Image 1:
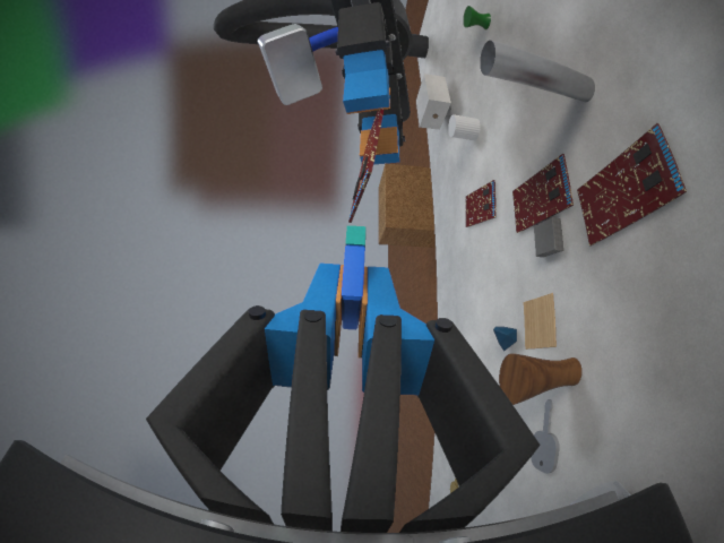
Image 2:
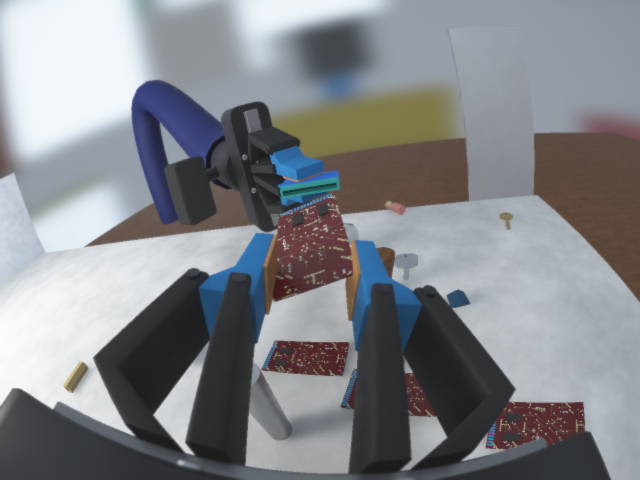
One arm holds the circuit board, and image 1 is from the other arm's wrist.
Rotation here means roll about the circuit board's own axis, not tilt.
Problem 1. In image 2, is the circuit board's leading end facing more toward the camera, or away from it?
Away

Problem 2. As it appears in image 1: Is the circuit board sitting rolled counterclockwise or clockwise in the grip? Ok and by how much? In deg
Clockwise, 26.1°

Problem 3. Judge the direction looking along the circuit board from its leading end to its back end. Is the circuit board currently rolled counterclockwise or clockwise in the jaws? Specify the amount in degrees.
Clockwise, 26.1°
